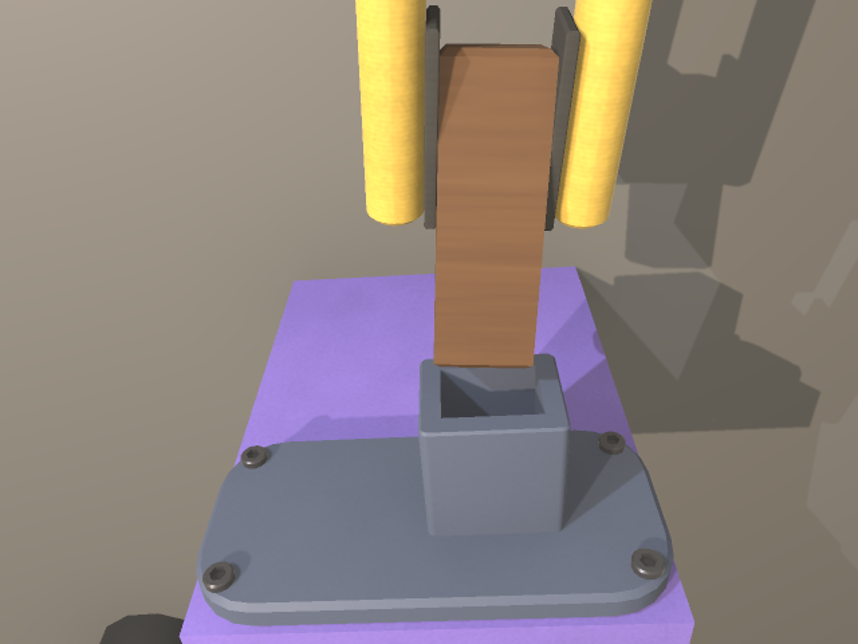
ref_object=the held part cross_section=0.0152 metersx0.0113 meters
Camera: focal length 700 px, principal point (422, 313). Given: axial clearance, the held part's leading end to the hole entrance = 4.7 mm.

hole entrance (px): (490, 390)
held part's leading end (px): (481, 353)
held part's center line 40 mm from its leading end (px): (493, 95)
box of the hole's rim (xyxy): [440, 365, 545, 418]
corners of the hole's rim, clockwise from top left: (440, 369), (535, 365), (545, 413), (440, 418)
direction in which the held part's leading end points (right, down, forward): [-0.01, 0.91, 0.41]
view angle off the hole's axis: 49.9°
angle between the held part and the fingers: 14.9°
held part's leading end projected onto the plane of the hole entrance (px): (481, 376)

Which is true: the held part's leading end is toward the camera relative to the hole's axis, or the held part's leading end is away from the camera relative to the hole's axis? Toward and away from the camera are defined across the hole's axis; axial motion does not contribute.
away

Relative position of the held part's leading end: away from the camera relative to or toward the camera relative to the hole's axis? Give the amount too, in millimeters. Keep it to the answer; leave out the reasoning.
away, 3.6 mm

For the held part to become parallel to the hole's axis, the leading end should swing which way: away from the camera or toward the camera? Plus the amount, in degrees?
away, 9.7°

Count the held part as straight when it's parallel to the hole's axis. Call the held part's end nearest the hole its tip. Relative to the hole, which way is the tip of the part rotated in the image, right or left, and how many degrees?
Left, 3.8 degrees
